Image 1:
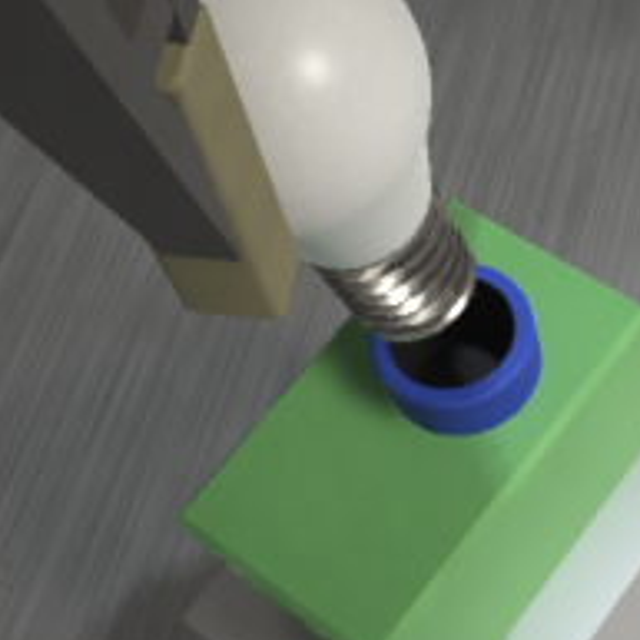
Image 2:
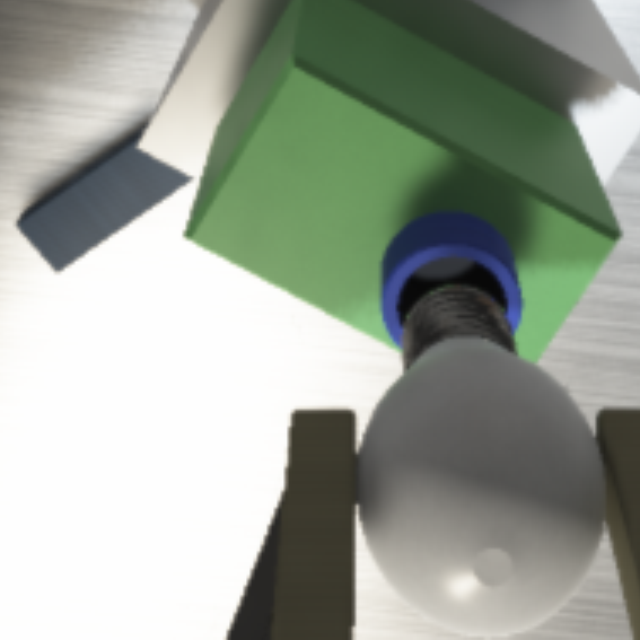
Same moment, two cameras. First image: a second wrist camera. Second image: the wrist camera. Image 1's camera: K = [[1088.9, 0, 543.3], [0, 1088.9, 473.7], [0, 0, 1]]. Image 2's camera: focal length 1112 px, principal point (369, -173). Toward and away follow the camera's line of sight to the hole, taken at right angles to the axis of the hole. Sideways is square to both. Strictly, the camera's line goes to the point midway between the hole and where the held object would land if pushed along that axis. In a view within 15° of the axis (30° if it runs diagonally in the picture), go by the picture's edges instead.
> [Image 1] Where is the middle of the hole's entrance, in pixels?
(450, 331)
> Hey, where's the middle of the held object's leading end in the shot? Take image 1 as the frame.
(415, 285)
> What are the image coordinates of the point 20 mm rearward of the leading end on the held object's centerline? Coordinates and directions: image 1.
(330, 162)
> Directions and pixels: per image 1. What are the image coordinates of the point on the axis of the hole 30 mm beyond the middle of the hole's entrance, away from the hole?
(385, 155)
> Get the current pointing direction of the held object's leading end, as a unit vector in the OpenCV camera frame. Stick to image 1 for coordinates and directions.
[0.26, 0.38, 0.89]
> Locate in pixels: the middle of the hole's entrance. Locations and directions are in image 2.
(452, 307)
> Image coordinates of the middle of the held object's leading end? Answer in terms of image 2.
(456, 338)
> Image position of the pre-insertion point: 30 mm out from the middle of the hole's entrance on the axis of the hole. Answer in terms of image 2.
(472, 479)
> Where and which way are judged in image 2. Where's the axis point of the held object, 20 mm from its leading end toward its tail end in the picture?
(471, 430)
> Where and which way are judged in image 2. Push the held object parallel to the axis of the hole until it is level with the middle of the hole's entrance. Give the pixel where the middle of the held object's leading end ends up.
(451, 293)
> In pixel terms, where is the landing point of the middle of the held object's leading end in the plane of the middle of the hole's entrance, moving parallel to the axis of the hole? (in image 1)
(433, 331)
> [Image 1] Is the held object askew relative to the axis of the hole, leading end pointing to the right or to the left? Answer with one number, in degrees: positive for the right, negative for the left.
8
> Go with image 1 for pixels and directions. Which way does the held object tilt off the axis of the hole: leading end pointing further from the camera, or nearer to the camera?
nearer
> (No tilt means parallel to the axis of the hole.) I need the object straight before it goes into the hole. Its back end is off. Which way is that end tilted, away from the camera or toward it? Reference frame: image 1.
Away from the camera.
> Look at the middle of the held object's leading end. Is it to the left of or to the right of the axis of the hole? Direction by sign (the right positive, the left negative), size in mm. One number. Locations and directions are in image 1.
-1.8
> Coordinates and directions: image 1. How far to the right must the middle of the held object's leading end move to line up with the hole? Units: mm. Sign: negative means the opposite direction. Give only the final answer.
1.8
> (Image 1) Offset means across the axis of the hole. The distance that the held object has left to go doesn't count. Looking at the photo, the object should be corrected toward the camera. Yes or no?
Yes
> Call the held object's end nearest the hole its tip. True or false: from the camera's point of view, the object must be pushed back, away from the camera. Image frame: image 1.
False
